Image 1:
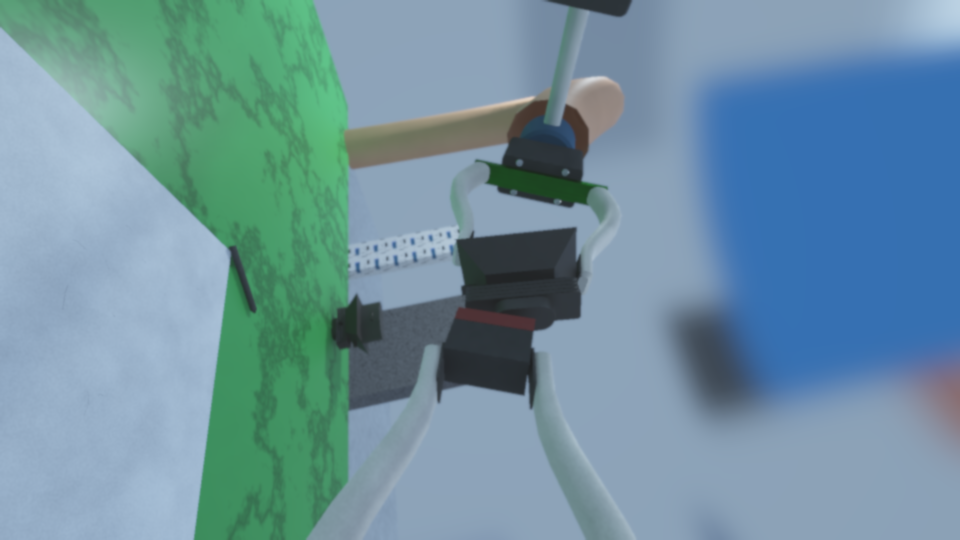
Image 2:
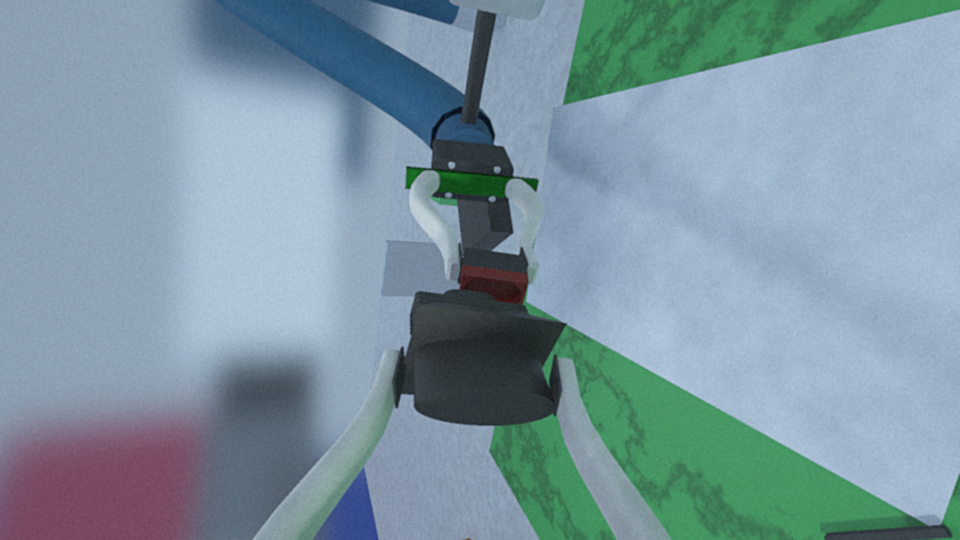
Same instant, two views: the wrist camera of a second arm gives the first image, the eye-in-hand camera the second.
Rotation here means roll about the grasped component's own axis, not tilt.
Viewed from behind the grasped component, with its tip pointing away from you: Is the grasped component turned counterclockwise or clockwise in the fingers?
clockwise

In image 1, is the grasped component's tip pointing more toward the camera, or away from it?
toward
